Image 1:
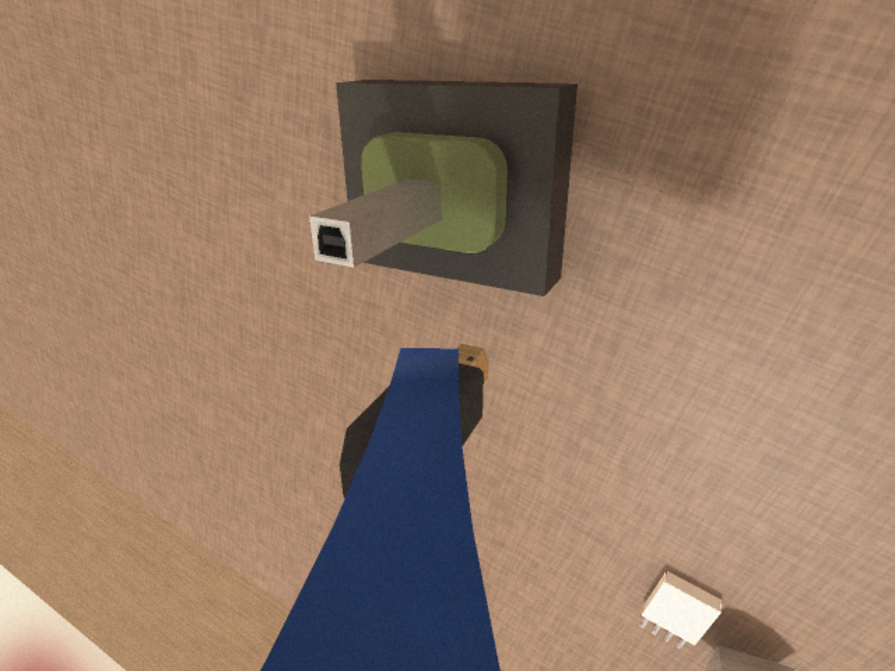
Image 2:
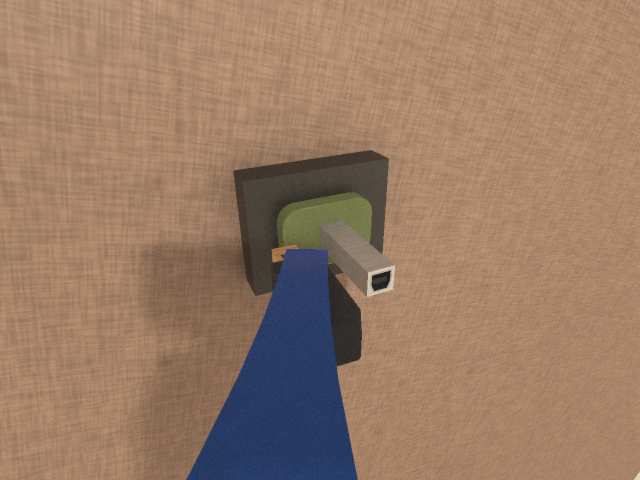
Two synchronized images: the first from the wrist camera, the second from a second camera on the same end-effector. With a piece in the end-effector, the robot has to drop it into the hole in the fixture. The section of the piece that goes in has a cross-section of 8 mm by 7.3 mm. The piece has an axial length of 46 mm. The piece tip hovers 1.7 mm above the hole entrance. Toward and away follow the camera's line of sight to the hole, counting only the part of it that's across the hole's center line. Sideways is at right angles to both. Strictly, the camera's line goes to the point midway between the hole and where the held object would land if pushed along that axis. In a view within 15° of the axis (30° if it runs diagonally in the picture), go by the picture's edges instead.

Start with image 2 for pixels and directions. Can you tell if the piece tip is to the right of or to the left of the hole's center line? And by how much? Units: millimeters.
left, 18.9 mm

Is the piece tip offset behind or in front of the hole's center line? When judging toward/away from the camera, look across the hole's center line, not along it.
in front

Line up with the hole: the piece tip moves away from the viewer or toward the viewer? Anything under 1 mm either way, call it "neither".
away

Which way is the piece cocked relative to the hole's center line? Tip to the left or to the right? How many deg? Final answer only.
right, 3°

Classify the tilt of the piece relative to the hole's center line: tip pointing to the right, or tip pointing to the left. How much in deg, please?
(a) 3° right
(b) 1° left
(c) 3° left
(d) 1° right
a
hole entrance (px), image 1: [331, 241]
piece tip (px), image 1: [472, 359]
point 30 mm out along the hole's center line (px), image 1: [236, 285]
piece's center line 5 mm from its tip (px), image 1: [464, 370]
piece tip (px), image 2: [284, 256]
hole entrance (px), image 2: [380, 281]
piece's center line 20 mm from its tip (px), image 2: [304, 290]
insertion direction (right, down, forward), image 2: [-0.41, -0.43, 0.80]
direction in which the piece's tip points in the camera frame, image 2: [-0.36, -0.44, 0.82]
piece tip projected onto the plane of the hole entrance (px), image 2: [282, 254]
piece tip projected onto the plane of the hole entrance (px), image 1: [475, 356]

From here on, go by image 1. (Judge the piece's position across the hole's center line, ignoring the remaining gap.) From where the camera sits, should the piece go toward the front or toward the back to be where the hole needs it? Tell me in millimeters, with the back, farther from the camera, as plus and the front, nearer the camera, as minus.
+16.3 mm

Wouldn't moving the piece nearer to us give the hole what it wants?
No
